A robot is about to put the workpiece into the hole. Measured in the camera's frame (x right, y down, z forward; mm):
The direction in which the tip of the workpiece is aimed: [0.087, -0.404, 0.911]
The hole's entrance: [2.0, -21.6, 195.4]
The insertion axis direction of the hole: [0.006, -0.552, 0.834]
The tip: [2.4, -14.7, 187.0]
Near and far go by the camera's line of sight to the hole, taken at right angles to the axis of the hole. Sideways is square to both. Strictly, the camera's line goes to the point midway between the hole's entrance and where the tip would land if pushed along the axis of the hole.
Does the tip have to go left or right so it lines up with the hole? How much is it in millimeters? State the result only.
0 mm
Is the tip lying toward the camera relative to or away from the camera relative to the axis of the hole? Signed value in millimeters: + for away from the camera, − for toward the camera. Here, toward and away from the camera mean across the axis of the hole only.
1
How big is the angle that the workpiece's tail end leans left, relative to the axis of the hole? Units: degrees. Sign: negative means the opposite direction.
5
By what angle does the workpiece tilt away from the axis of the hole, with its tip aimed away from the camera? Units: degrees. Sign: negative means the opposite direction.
10
